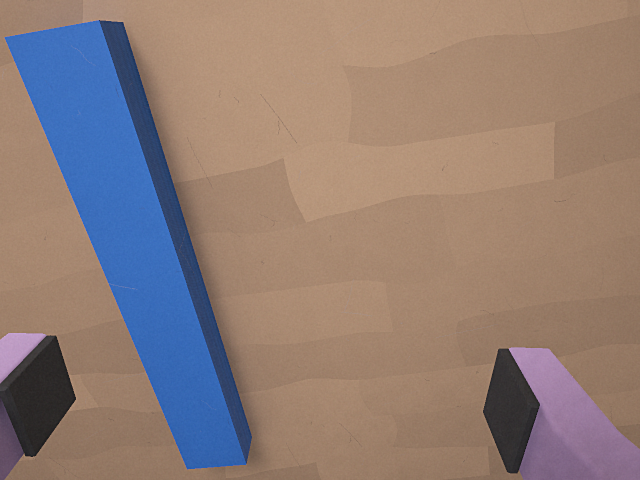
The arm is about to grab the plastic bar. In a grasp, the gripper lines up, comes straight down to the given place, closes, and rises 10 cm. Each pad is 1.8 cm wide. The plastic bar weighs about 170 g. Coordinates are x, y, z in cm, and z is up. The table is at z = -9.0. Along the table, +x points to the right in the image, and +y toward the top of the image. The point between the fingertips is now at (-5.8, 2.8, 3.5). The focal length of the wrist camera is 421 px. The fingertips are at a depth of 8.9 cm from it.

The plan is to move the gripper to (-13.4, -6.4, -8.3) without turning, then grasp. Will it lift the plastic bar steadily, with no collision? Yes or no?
Yes

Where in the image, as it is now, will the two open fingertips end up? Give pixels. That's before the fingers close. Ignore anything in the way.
(95, 345) and (252, 350)

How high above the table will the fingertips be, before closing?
0.7 cm
